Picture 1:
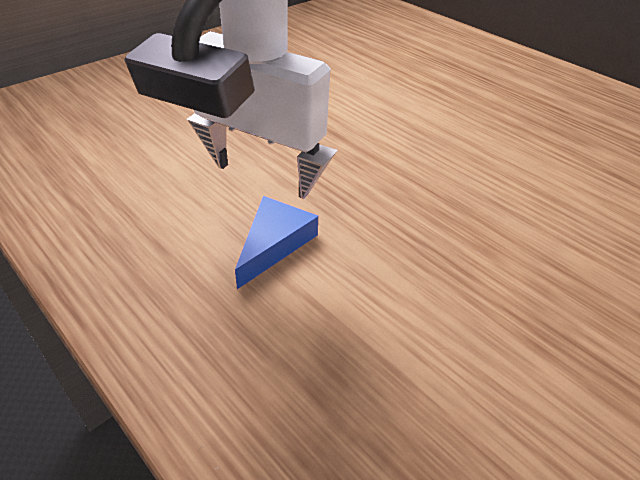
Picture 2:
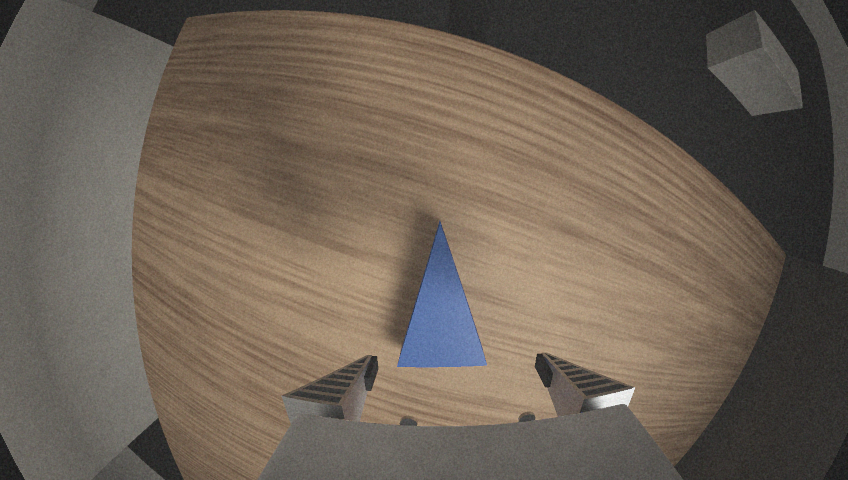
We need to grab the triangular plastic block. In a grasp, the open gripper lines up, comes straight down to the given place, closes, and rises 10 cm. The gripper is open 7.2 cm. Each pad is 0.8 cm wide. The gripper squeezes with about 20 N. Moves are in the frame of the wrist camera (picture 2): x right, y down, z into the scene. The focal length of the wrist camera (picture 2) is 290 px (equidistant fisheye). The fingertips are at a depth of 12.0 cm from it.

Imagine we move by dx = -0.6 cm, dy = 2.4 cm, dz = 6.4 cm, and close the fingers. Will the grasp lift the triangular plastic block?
Yes.

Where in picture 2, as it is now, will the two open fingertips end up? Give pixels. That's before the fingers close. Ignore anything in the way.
(385, 356) and (490, 356)

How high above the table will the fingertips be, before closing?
1.4 cm

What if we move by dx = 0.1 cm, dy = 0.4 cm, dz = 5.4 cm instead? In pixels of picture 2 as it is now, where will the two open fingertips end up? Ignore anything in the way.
(392, 333) and (506, 332)

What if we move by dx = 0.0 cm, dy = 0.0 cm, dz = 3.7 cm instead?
(387, 336) and (512, 335)
